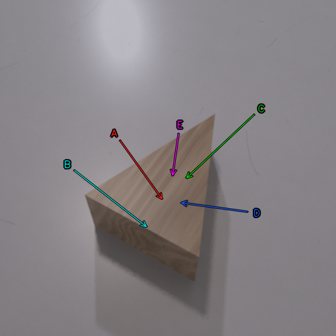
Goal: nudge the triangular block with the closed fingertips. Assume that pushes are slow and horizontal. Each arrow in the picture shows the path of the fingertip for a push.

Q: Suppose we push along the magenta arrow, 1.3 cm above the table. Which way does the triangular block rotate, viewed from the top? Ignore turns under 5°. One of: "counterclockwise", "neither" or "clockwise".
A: clockwise
